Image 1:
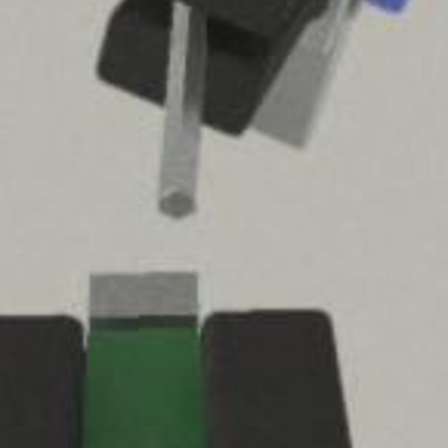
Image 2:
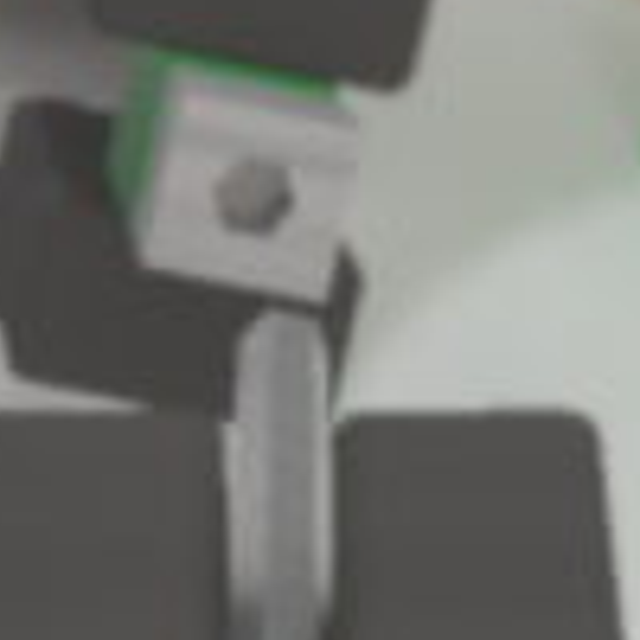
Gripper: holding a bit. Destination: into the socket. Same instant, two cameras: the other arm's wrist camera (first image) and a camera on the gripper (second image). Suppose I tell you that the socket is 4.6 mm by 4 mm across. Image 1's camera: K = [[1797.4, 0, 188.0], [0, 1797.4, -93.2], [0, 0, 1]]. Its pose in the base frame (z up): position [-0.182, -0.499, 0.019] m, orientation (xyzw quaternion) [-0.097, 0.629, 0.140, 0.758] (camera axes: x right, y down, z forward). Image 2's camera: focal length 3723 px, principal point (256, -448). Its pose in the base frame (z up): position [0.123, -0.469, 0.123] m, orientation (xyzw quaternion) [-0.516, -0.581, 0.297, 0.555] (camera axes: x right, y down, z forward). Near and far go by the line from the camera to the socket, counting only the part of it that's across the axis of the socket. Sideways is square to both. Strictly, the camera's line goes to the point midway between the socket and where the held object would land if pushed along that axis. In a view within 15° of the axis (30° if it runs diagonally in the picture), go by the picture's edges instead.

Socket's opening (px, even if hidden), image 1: (144, 319)
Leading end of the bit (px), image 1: (176, 205)
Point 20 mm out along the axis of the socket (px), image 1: (143, 191)
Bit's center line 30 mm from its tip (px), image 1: (190, 25)
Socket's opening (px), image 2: (254, 197)
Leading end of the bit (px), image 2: (283, 349)
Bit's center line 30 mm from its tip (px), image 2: (279, 595)
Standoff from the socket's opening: 17.4 mm
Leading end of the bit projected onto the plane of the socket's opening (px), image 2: (239, 255)
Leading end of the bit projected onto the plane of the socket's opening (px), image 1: (180, 318)
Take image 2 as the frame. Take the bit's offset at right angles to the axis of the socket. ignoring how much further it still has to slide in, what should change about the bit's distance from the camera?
make it closer
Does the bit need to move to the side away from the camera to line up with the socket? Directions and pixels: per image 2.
No
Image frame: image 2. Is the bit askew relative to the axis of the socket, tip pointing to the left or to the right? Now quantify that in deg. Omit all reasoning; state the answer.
Right, 8°
